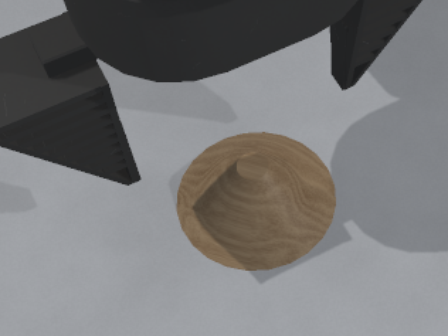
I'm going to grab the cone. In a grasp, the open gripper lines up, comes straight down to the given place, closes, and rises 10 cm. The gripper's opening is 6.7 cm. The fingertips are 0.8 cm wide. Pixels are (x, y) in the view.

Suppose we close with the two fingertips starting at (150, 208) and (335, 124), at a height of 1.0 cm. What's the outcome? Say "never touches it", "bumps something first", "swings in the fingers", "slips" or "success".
slips
